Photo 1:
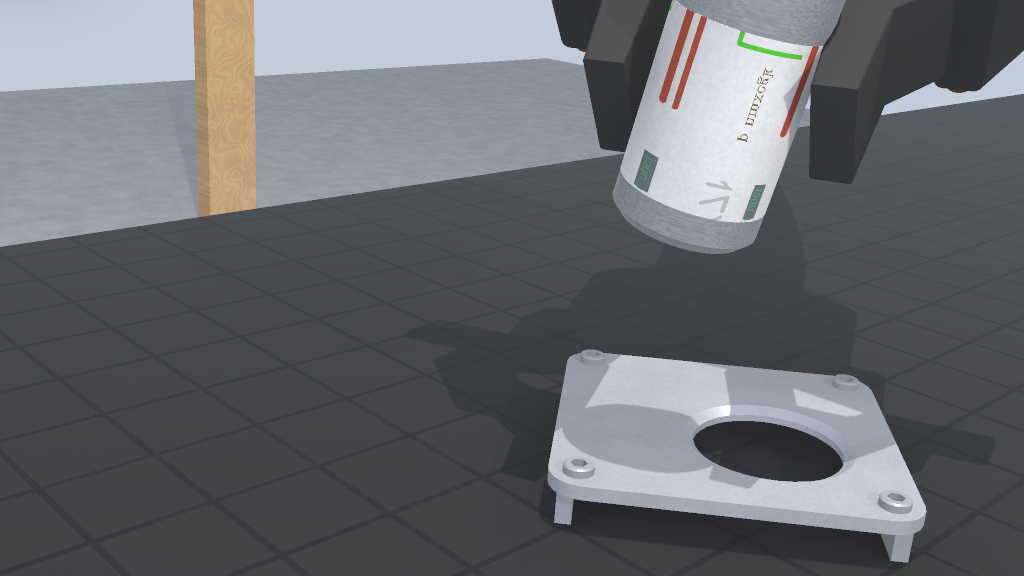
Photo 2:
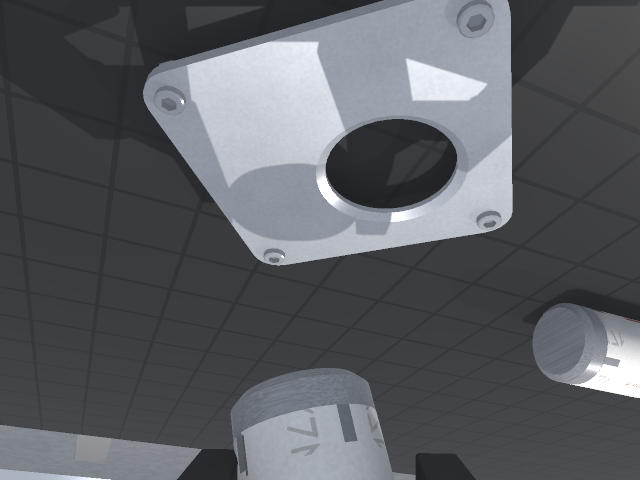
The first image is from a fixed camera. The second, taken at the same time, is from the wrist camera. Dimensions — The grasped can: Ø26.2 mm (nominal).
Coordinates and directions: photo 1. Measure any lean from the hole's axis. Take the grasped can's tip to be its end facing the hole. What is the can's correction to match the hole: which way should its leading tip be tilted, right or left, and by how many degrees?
Right, 12 degrees
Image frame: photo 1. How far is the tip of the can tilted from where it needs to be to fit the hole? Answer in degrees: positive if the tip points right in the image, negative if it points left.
-12°
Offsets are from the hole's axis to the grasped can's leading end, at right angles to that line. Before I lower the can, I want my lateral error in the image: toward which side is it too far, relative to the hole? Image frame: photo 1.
The left.
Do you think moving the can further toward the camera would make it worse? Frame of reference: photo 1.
Yes
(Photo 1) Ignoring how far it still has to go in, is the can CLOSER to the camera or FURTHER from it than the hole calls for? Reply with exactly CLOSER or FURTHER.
CLOSER
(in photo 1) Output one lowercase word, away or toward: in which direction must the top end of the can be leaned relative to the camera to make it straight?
away
